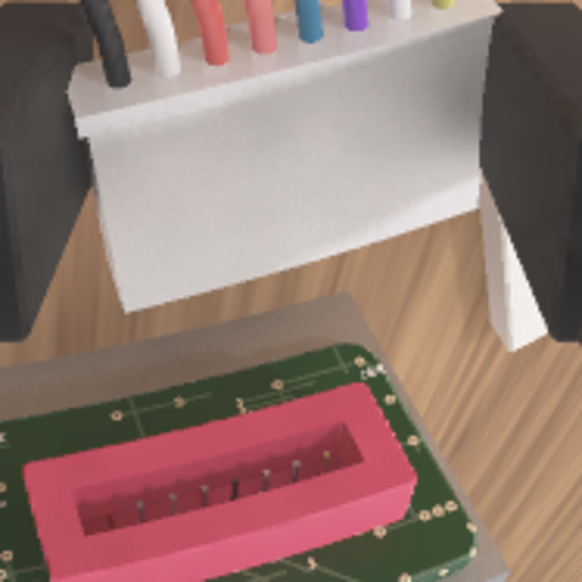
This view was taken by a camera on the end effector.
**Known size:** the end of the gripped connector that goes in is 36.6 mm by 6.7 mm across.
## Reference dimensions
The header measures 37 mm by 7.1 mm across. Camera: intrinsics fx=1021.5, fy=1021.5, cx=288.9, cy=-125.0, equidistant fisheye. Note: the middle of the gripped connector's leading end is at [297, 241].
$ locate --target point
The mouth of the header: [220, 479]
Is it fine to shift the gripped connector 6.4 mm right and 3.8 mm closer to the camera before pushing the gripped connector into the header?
Not yet. That move goes the wrong way. Tilt the gripped connector's tail end 6° right, pivoting on its leading end. Move the gripped connector 6.4 mm left and 3.8 mm closer to the camera. Then guide it straight in.
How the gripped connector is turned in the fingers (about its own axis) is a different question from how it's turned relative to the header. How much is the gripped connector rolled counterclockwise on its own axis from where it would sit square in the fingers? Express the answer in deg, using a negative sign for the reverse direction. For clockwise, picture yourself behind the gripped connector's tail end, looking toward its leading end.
21
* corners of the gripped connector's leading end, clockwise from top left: [109, 266], [446, 171], [477, 210], [125, 315]
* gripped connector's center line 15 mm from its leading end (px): [292, 126]
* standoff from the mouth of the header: 43.8 mm
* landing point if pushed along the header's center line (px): [272, 458]
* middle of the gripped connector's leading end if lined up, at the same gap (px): [229, 264]
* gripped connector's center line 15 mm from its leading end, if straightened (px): [309, 130]
